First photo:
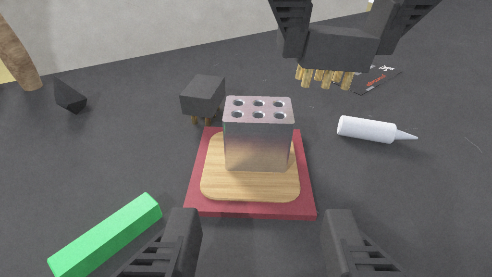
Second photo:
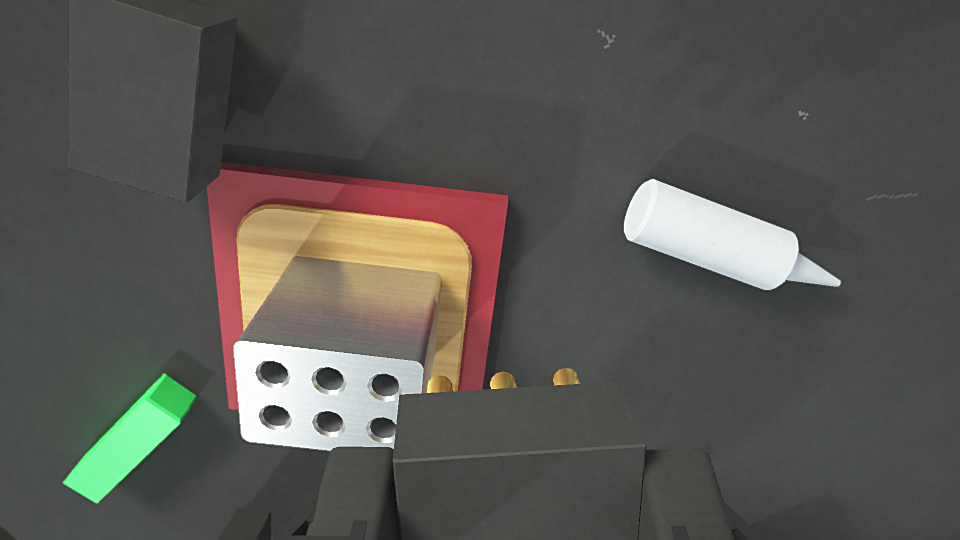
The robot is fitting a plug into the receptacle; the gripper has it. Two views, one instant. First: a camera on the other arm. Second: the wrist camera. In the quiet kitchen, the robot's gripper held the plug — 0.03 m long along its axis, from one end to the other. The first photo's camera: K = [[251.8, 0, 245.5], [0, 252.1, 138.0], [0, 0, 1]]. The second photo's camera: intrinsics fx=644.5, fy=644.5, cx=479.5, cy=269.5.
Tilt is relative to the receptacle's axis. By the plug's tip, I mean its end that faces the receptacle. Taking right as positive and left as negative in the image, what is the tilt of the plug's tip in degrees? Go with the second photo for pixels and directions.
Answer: -5°
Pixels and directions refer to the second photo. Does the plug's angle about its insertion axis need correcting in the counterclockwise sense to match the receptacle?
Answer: No.
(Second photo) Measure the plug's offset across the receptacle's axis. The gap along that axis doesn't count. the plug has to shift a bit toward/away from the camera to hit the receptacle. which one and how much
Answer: away, 16.6 mm
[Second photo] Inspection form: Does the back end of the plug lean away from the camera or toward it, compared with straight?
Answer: The back end leans 7° toward the camera.
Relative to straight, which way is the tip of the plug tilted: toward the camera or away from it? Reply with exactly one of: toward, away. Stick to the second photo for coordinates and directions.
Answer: away
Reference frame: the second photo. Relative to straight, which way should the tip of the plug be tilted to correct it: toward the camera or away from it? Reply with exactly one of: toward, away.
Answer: toward
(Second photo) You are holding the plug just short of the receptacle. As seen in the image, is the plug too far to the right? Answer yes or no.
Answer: Yes
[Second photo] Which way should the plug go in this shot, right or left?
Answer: It should go left.
